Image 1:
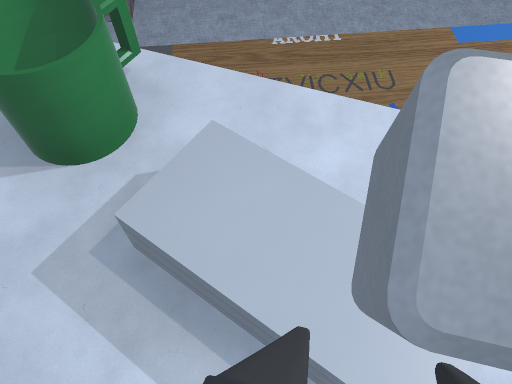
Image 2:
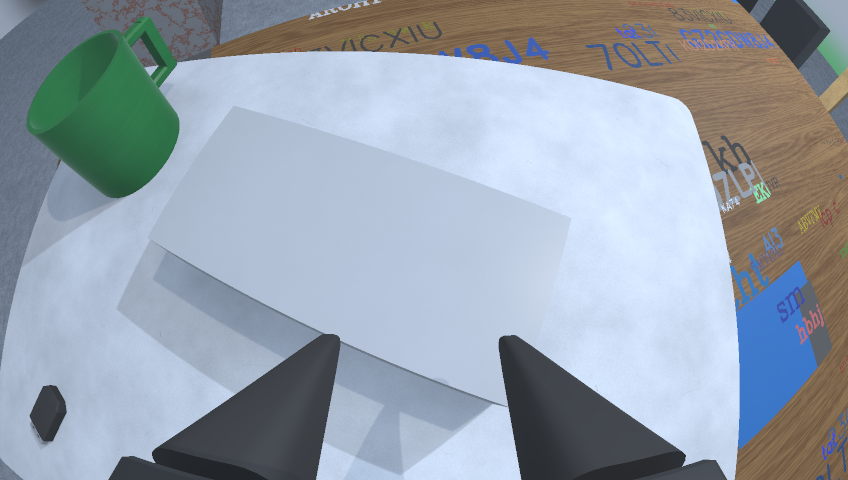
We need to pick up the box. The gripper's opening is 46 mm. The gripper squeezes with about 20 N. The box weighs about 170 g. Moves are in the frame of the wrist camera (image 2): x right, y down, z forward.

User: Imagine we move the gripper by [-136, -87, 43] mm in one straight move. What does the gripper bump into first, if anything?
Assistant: Nothing

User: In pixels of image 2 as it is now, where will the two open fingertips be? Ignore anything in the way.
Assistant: [117, 129] and [182, 118]

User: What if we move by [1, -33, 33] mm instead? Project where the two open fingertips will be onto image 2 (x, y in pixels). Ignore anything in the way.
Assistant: [359, 229] and [484, 230]

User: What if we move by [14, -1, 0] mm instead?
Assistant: [389, 338] and [545, 336]

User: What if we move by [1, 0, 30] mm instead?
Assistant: [359, 319] and [484, 320]

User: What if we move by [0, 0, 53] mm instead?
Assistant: [366, 309] and [475, 309]
